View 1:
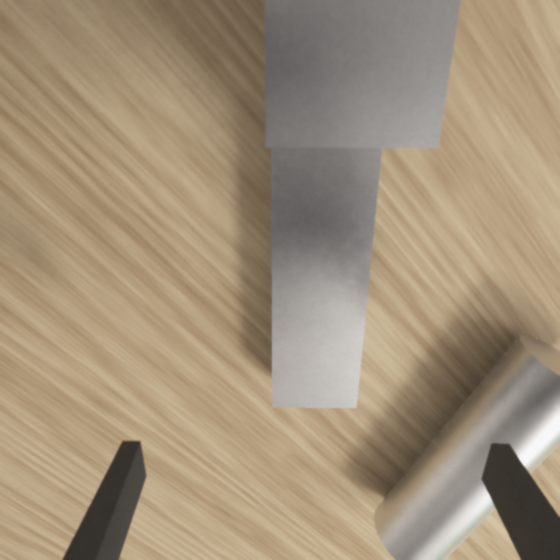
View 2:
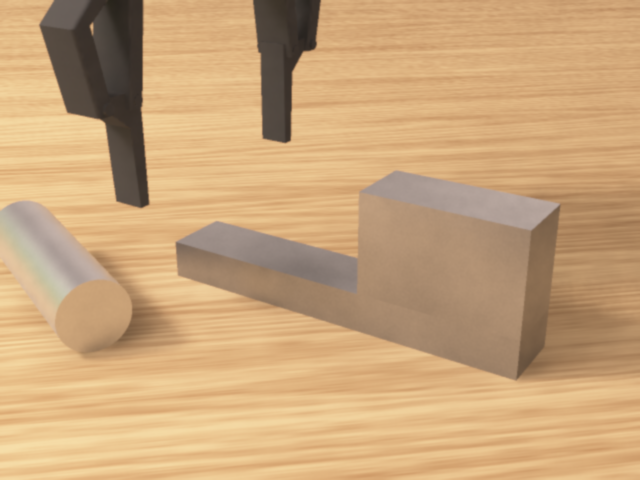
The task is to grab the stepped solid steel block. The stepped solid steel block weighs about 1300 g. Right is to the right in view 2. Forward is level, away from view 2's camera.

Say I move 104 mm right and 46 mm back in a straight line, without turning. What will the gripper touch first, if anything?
Nothing
